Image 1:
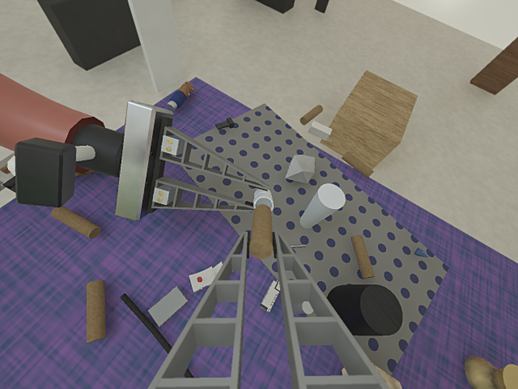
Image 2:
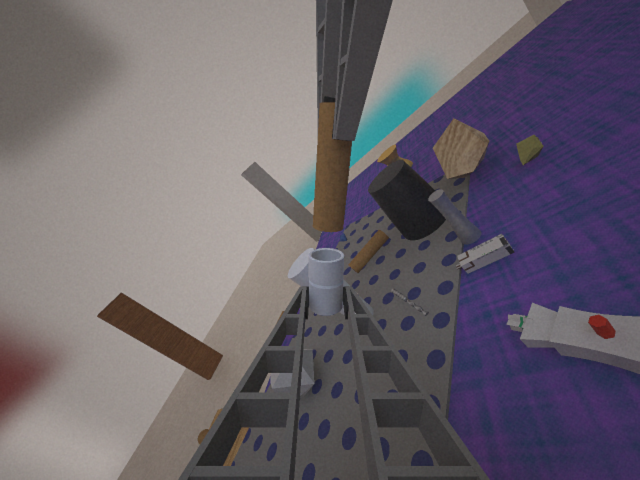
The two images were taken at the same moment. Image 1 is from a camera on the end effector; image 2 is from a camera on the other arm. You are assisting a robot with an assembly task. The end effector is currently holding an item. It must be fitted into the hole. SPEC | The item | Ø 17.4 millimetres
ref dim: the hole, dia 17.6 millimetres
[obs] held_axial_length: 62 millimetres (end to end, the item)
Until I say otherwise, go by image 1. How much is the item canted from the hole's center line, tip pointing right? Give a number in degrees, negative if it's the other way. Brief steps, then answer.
Tip at (262, 212)
50 mm back along its center line: (261, 239)
If it were straight, that would be at (264, 236)
The difference has a component of 3.5 px left
At about 1.31 px/mm, that's 3.5 / 1.31 = 2.7 mm
Its rear end leans asin(2.7 / 50) = 3° that way, so its tip points right
Answer: 3

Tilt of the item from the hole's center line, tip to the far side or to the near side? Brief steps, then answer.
Tip at (262, 212)
50 mm back along its center line: (261, 239)
If it were straight, that would be at (264, 236)
The difference has a component of 2.8 px to the far side
At about 1.18 px/mm, that's 2.8 / 1.18 = 2.4 mm
Its rear end leans asin(2.4 / 50) = 3° that way, so its tip points to the near side
Answer: near side

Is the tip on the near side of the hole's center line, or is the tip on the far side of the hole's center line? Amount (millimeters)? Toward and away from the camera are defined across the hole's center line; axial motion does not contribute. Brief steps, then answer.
Image 1: tip at (262, 212), hole at (263, 206)
Image 2: tip at (328, 226), hole at (326, 254)
Let g be the gap along the axis, d the offset away from image 1's camera, and s the offset to the right in image 1
s ≈ -1.7 mm
In image 1 it looks 6.2 mm out along the axis: 0.34 g + 0.94 d + 0.01 s = 6.2
In image 2 it looks 15.5 mm out along the axis: 0.92 g + 0.16 d + 0.36 s = 15.5
Solving: g = 17.5 mm, d = 0.3 mm
Answer: far side, 0.3 mm
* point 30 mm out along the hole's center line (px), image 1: (264, 217)
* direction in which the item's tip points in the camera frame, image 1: [0.04, -0.34, 0.94]
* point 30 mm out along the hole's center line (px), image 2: (326, 204)
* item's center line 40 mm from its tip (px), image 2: (333, 152)
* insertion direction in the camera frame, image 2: [0.00, 0.94, 0.34]
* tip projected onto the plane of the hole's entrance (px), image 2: (327, 255)
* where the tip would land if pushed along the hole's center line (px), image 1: (262, 206)
